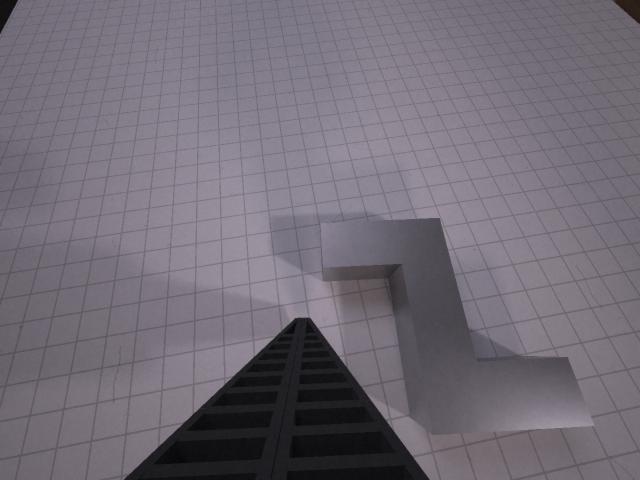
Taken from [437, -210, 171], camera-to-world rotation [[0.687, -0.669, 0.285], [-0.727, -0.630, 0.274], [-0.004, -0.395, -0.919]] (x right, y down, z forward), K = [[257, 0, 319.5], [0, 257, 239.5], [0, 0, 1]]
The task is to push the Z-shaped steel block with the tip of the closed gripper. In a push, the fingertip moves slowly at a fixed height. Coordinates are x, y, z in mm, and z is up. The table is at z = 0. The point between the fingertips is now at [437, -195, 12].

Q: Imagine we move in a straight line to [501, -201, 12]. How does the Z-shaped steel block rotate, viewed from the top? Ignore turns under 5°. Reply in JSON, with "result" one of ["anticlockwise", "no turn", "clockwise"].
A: {"result": "clockwise"}
